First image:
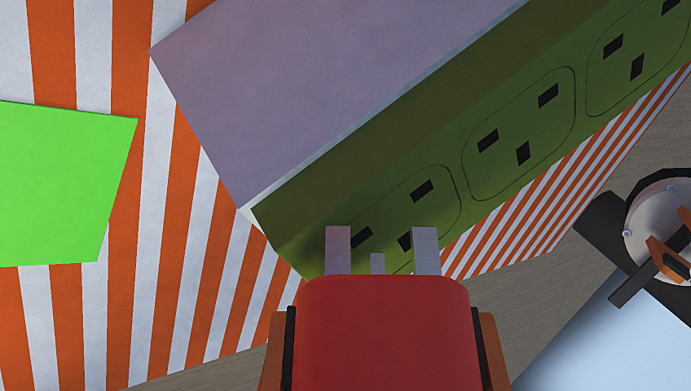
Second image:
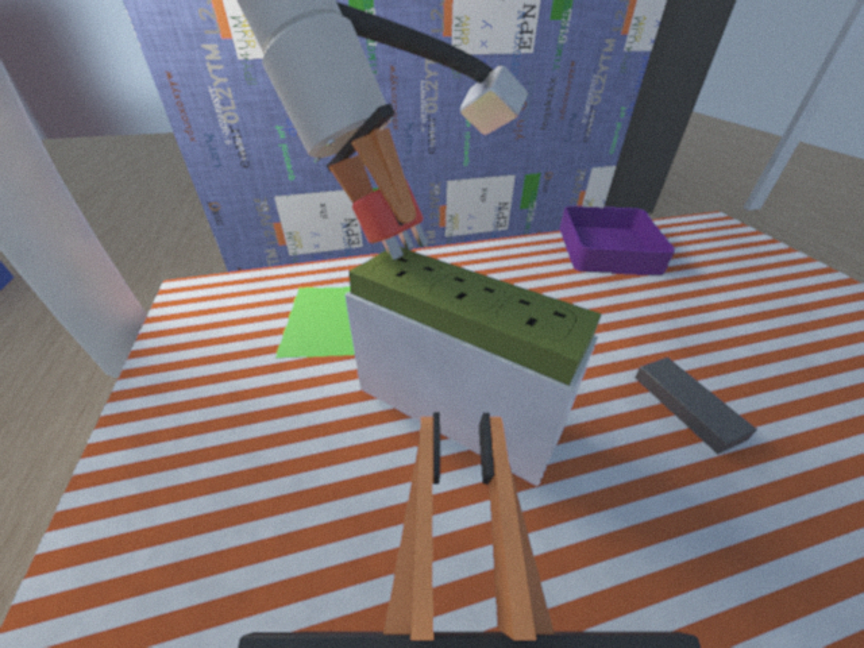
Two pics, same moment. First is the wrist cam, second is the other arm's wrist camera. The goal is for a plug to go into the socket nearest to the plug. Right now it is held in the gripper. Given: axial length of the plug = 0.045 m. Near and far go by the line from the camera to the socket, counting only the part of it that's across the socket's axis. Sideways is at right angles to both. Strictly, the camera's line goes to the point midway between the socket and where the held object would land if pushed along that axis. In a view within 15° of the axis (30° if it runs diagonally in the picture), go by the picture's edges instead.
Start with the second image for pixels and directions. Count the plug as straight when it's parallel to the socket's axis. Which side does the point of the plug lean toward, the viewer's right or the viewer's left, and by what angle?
The viewer's right, 26°
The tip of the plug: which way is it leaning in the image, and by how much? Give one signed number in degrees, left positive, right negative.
-26°
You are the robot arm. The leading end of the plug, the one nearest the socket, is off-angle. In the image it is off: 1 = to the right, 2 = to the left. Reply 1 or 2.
1
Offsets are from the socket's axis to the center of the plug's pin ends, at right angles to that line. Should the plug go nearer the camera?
Yes
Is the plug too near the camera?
No
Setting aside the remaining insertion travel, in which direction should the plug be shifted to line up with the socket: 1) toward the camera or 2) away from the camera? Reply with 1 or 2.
1
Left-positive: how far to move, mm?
-1.2 mm
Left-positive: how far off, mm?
1.2 mm
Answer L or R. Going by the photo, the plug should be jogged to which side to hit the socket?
R
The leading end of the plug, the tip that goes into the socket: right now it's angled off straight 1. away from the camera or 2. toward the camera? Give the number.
2
